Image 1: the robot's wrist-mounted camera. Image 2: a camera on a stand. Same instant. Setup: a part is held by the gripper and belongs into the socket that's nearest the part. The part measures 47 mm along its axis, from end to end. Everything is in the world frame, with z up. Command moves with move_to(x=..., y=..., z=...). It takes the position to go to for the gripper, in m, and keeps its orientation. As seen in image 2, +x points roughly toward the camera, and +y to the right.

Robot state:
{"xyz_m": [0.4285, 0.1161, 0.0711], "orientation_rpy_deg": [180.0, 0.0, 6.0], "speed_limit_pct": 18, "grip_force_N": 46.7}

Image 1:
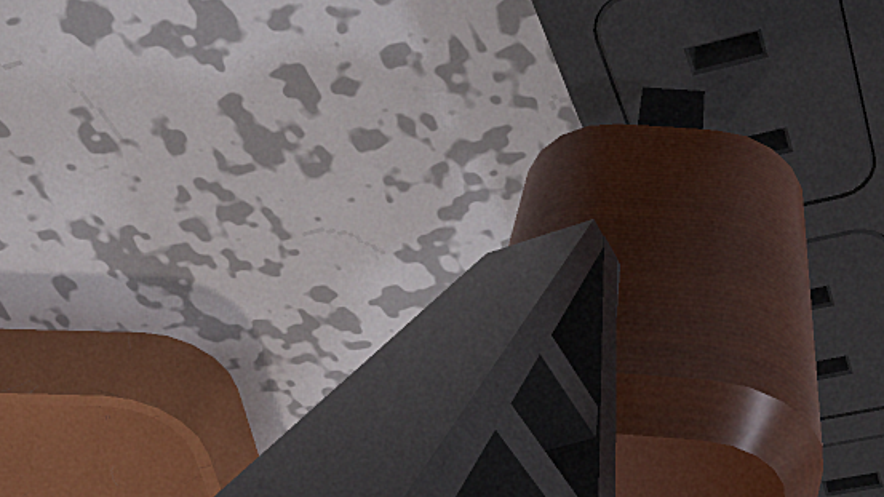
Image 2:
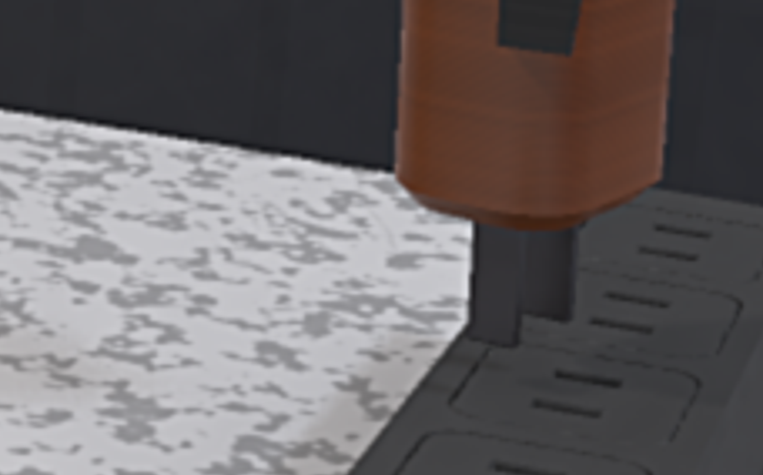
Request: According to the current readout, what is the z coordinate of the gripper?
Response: 0.0711
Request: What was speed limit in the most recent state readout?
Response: 18%
